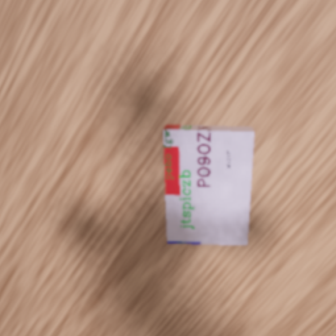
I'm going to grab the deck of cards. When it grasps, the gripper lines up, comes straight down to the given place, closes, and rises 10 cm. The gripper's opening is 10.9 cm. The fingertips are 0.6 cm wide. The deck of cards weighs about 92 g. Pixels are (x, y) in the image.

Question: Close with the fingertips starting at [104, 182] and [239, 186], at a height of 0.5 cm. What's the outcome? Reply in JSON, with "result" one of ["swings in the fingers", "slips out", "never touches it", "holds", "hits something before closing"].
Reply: {"result": "hits something before closing"}
